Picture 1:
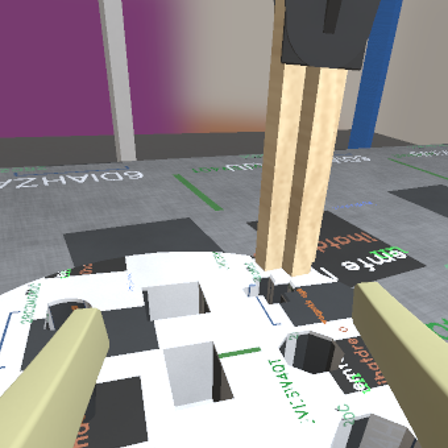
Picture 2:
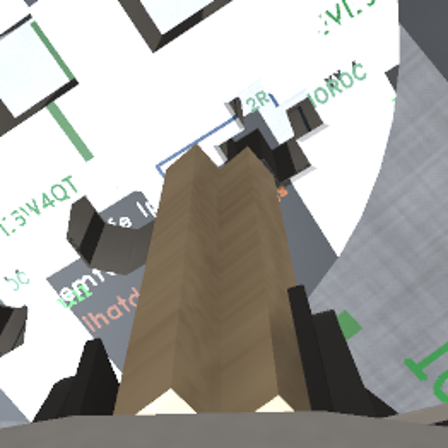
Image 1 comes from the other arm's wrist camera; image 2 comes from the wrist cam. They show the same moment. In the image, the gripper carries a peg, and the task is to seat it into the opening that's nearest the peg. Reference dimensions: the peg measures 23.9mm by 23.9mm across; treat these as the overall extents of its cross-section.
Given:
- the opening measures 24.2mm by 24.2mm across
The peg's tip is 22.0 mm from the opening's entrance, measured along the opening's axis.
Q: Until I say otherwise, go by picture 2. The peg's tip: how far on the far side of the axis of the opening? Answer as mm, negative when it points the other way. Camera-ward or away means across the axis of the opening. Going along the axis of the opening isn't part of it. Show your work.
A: Picture 2: tip at (218, 196), opening at (271, 135)
Picture 1: tip at (285, 261), opening at (269, 288)
Let g be the gap along the axis, d the offset away from picture 2's camera, and s the offset to the right in picture 2
s ≈ -13.6 mm
In picture 2 it looks 9.6 mm out along the axis: 0.27 g + 0.95 d + 0.13 s = 9.6
In picture 1 it looks 11.6 mm out along the axis: 0.85 g - 0.01 d + 0.52 s = 11.6
Solving: g = 22.0 mm, d = 5.7 mm
Answer: 5.7
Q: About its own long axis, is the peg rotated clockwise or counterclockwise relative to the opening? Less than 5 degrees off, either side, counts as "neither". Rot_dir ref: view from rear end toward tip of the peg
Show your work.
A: Across its tip, its midline runs from (177, 229) to (260, 161)
Matched to the opening, that would run from (172, 223) to (265, 167)
So it's rolled about 9° counterclockwise
Answer: counterclockwise
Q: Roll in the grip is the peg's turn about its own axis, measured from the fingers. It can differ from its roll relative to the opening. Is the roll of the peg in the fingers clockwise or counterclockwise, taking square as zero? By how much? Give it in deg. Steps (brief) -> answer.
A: Across its tip, its midline runs from (177, 229) to (260, 161)
Square in the fingers, that would run from (165, 210) to (271, 181)
So it's rolled about 25° counterclockwise
Answer: 25 degrees counterclockwise
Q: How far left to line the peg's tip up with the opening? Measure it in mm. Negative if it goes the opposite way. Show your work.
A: Tip at (218, 196), opening at (271, 135)
Gap along the axis ≈ 22.0 mm
Pushed straight in, it lands at (218, 165)
Its miss has a component of 56.2 px left
Scale that way ≈ 4.14 px/mm
Offset = 56.2 / 4.14 = 13.6 mm
Answer: -13.6
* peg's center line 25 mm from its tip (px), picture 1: (292, 203)
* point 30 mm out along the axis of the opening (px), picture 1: (275, 229)
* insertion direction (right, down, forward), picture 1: [-0.08, 0.84, 0.53]
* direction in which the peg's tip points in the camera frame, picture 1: [-0.08, 0.84, 0.53]
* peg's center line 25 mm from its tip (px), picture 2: (218, 241)
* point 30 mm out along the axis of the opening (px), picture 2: (281, 174)
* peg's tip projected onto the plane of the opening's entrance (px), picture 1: (279, 305)
